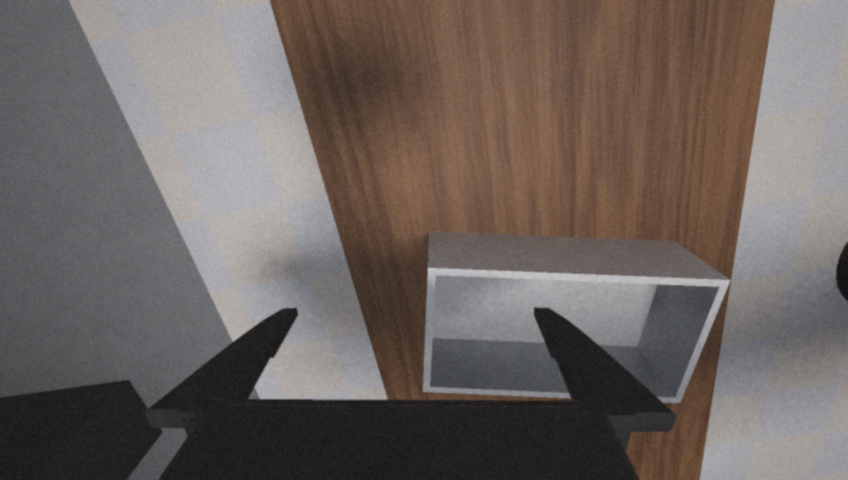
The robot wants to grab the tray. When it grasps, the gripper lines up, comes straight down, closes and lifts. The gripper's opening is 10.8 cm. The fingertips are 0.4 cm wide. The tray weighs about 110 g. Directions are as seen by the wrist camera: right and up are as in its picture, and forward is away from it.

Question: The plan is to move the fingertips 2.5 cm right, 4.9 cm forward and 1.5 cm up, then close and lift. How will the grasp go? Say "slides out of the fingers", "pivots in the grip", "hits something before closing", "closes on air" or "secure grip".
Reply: secure grip

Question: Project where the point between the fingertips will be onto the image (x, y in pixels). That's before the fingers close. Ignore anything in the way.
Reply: (458, 269)

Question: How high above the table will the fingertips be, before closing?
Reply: 2.2 cm

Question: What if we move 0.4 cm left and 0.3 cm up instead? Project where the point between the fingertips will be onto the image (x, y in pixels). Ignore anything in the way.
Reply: (406, 305)

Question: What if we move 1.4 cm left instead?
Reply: (383, 310)

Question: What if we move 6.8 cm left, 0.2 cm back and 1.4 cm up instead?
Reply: (263, 280)

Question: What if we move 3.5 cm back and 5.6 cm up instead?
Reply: (412, 174)
